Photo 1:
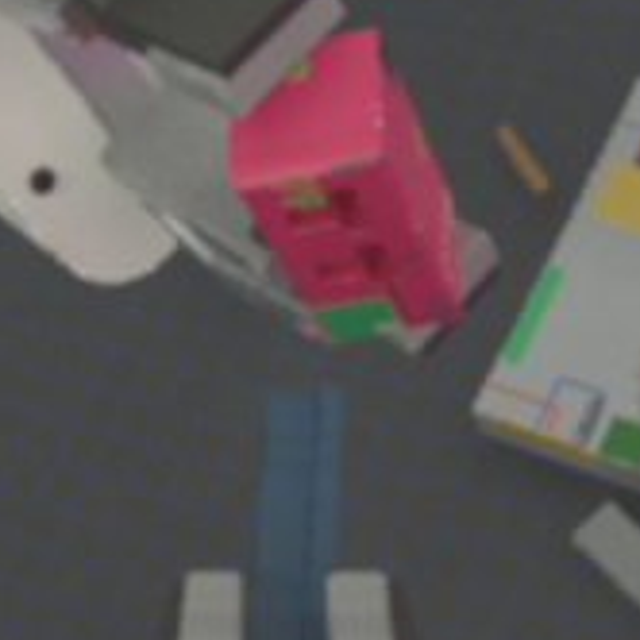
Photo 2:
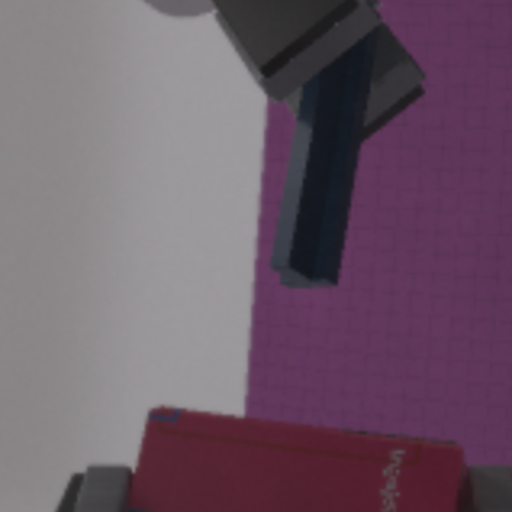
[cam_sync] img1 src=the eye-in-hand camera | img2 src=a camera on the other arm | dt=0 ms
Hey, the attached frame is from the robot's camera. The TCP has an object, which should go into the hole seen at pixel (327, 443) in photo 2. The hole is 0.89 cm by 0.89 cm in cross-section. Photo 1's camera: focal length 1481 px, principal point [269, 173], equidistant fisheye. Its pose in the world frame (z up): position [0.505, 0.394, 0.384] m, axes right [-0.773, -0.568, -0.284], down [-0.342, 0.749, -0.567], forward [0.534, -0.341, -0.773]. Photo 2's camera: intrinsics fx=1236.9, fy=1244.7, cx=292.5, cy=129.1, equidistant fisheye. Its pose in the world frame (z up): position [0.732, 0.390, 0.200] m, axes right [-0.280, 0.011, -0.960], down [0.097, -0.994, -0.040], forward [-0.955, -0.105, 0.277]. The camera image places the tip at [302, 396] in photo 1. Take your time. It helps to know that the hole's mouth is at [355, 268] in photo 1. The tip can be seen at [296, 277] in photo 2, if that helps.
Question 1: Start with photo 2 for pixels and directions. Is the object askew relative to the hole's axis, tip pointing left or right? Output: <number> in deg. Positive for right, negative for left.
+0.6
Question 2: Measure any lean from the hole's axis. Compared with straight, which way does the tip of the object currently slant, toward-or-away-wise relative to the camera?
Away from the camera
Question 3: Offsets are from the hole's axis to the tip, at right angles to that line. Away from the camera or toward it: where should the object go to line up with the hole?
Away from it
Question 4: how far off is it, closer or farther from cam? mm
closer, 2.9 mm
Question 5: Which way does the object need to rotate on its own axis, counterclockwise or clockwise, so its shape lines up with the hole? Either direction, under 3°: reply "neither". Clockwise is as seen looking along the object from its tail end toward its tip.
counterclockwise
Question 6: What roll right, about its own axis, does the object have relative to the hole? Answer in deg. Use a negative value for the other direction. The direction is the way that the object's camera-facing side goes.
-25.4
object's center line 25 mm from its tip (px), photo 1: [288, 609]
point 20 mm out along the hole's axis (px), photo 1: [359, 415]
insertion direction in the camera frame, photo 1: [0.01, -0.81, 0.59]
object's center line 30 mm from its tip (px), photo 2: [332, 72]
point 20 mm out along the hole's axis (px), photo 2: [352, 297]
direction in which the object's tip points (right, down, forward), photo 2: [-0.17, 0.90, -0.41]
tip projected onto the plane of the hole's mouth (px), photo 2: [267, 426]
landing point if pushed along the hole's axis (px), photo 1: [301, 245]
